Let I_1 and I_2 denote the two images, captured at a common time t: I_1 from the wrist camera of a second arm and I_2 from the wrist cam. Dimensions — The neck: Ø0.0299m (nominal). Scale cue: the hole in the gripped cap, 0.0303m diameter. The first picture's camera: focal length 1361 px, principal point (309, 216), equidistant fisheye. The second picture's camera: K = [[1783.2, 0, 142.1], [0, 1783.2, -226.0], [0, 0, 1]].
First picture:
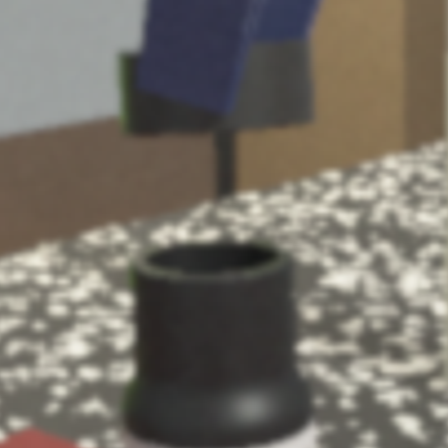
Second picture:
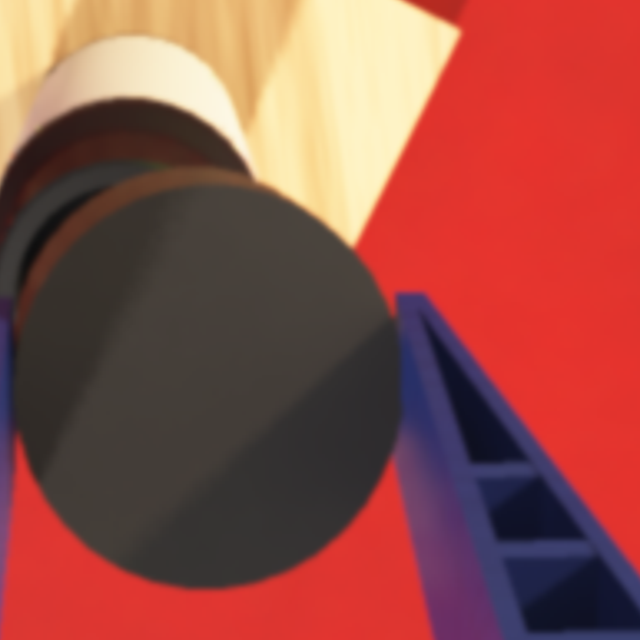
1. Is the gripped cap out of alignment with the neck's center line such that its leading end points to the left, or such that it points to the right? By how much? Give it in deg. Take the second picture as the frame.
left, 5°
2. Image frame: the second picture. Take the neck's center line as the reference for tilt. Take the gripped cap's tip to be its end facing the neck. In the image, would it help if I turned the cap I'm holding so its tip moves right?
Yes
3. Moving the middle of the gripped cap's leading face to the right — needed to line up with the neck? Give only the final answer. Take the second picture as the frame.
no
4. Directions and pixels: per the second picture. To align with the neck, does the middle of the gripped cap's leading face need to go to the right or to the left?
left
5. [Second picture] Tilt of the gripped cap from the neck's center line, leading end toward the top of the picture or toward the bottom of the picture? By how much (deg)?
down, 4°
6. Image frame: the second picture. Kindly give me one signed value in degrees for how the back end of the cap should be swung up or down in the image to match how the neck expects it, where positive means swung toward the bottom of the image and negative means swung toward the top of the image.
+4°
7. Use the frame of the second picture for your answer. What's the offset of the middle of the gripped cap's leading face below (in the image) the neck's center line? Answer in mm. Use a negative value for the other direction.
-0.3
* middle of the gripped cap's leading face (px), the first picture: (219, 128)
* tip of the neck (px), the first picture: (211, 256)
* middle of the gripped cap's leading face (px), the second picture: (192, 350)
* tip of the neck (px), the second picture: (126, 297)
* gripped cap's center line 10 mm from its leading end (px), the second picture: (204, 372)
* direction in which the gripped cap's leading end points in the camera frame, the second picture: [-0.08, 0.11, 0.99]
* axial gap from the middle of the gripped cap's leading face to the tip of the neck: 22.2 mm
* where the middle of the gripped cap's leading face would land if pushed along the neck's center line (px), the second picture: (186, 294)
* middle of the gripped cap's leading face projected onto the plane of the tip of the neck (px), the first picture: (222, 248)
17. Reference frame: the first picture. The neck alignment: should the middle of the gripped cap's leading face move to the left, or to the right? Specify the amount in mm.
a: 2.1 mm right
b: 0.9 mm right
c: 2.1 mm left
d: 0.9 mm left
c
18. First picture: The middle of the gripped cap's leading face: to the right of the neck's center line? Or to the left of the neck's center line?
right
